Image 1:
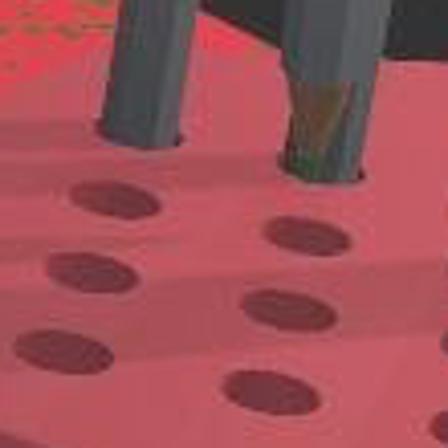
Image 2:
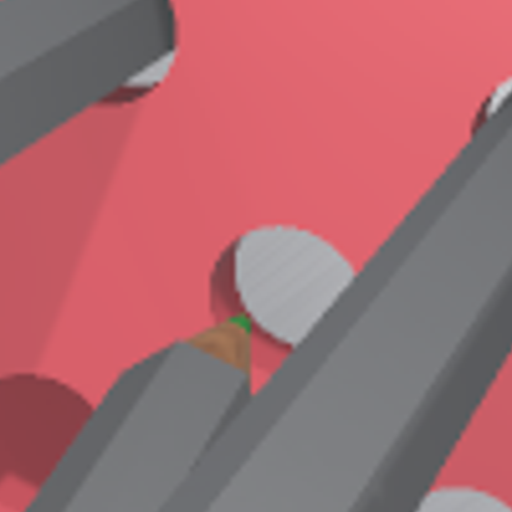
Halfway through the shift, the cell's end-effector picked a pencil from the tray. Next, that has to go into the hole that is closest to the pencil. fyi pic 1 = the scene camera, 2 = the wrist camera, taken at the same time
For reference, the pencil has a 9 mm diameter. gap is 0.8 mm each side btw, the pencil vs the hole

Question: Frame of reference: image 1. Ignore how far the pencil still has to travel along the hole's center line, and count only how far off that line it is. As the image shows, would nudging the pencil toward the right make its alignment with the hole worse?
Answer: No

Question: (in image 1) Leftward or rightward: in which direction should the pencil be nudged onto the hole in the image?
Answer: Rightward

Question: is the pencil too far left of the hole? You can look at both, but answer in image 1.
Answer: yes

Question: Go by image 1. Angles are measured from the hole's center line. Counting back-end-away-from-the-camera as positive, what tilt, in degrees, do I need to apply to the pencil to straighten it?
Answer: 6 degrees

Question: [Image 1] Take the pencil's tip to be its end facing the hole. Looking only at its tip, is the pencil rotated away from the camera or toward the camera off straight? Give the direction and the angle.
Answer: Away from the camera, 6°

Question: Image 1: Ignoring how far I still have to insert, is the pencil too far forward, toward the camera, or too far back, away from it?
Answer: It's too far back.

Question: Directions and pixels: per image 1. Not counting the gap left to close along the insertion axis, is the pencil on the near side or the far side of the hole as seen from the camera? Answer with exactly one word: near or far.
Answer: far

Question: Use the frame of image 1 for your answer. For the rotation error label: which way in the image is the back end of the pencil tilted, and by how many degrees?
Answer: Left, 3°
